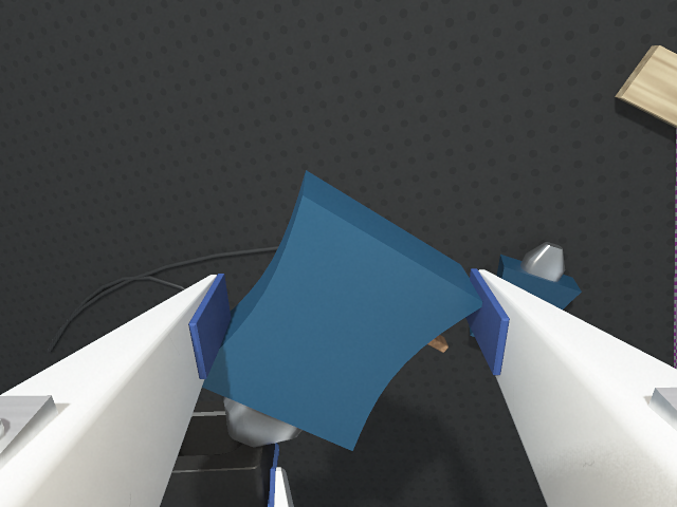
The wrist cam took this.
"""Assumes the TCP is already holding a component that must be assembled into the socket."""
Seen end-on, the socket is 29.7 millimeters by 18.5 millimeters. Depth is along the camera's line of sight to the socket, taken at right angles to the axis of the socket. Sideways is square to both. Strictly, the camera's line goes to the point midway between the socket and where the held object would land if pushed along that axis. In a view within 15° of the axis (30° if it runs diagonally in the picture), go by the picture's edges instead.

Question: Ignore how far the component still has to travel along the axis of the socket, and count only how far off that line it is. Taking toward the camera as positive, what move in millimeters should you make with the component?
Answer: -11.9 mm

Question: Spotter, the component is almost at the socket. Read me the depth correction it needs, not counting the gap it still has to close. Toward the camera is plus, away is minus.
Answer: -11.9 mm

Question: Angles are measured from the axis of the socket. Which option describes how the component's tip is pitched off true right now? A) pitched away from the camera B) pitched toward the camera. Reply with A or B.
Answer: A

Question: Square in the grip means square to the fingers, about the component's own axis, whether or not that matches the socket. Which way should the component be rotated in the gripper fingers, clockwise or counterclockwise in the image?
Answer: Clockwise

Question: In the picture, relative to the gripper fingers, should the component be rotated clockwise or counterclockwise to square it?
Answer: It should be rotated clockwise.

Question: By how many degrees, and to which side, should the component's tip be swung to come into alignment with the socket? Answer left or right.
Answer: 32 degrees, right

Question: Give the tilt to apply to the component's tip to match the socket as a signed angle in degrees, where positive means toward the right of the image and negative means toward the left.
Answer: +32°

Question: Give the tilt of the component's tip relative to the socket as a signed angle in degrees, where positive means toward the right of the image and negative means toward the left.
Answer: -32°

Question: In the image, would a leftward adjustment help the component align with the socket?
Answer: Yes
